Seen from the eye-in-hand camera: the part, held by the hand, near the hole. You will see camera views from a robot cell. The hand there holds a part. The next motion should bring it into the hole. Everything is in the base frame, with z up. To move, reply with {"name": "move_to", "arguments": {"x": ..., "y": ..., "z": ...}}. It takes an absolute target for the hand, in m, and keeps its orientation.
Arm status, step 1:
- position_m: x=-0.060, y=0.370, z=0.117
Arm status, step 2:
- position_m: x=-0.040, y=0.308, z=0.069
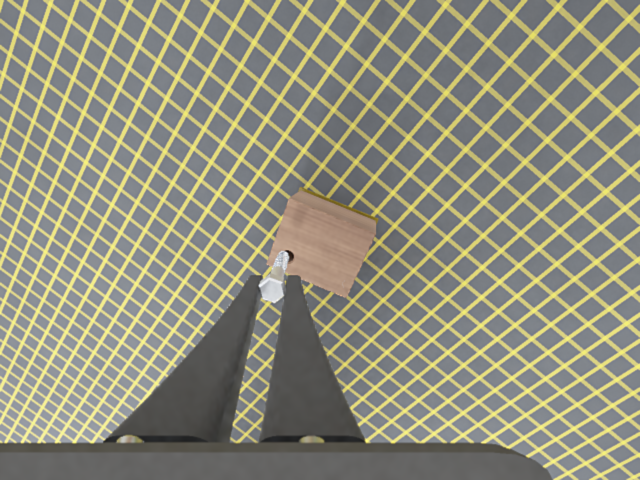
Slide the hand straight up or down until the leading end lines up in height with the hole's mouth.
{"name": "move_to", "arguments": {"x": -0.040, "y": 0.308, "z": 0.060}}

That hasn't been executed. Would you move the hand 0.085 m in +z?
{"name": "move_to", "arguments": {"x": -0.040, "y": 0.308, "z": 0.154}}

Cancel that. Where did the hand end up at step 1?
x=-0.060, y=0.370, z=0.117

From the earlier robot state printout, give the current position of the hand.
x=-0.040, y=0.308, z=0.069
